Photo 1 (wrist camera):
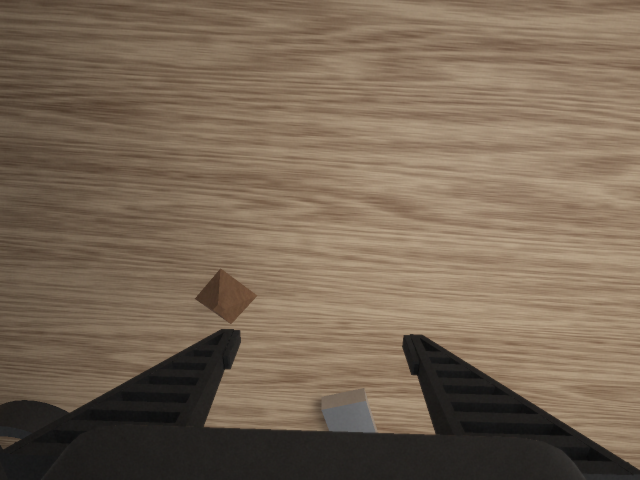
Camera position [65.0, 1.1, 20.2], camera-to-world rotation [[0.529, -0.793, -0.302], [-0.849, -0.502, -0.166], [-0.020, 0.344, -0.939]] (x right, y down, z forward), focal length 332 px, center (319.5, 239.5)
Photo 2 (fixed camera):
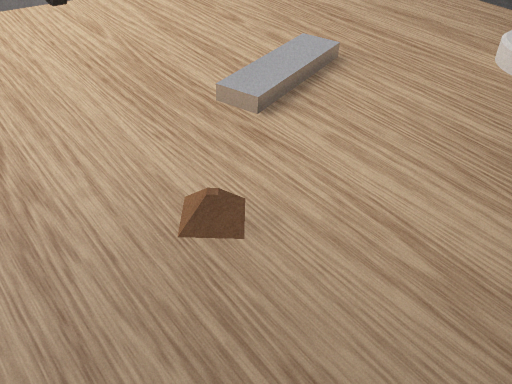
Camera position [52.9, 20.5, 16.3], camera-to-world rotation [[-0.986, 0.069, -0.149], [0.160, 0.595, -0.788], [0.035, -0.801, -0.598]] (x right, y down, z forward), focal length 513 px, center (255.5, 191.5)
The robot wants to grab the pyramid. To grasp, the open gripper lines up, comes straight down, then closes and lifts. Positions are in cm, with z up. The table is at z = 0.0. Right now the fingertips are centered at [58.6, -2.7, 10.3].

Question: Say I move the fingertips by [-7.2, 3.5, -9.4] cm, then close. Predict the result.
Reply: It slips out of the fingers as they lift.

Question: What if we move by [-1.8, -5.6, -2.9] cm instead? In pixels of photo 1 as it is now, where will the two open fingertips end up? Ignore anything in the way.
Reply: [340, 378] and [460, 382]
